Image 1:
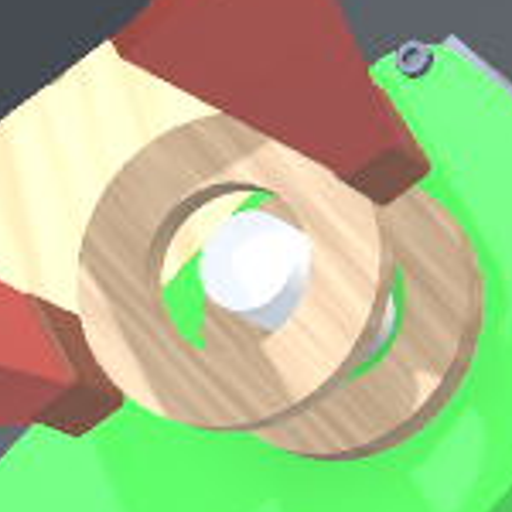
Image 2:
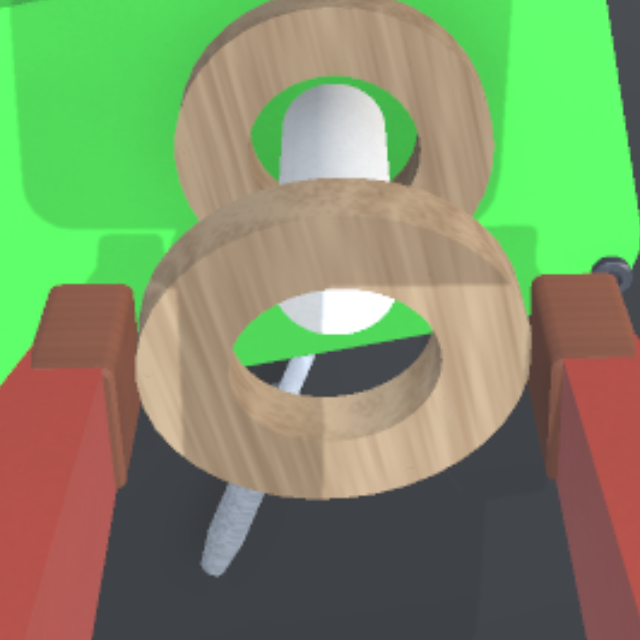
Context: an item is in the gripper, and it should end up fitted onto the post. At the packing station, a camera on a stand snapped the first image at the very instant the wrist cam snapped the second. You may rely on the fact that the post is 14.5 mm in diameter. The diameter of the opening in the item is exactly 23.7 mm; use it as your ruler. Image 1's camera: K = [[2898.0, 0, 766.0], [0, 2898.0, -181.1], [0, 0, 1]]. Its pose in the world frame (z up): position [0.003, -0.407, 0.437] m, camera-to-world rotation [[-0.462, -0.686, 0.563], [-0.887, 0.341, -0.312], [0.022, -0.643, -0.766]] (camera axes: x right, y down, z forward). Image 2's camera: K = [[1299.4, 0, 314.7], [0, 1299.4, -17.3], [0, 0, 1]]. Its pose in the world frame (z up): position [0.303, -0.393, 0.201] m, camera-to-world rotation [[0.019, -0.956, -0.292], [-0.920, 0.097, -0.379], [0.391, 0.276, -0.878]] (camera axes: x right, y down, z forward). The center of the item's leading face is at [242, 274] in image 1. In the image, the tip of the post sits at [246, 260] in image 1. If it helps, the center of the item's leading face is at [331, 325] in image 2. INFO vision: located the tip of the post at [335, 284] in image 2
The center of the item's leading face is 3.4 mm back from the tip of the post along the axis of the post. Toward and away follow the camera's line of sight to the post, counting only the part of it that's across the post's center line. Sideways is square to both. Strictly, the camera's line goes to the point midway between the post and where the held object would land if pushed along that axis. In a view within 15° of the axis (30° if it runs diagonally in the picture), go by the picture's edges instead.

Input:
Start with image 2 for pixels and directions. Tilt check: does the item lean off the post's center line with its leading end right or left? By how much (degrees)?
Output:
Left, 3.6°
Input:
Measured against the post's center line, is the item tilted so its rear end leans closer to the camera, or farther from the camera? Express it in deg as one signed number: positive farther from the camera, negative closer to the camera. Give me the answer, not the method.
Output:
7.7
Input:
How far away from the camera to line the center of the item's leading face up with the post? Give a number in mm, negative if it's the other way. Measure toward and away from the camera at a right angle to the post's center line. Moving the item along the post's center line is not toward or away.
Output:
-3.2
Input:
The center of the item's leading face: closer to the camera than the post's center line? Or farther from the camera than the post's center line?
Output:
Farther
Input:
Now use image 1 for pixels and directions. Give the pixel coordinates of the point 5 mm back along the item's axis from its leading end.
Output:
[230, 268]
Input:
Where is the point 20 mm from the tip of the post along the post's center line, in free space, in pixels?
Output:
[181, 224]
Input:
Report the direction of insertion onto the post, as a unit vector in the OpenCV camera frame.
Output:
[0.28, 0.38, 0.88]
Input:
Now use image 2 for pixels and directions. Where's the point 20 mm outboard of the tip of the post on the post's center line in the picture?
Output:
[336, 402]
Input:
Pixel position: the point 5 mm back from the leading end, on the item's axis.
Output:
[334, 358]
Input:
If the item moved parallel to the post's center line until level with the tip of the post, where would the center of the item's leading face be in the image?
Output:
[331, 306]
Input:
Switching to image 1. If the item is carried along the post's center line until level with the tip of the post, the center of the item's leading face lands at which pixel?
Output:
[252, 280]
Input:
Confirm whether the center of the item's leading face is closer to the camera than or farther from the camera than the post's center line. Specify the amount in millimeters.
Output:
Closer, 2.6 mm
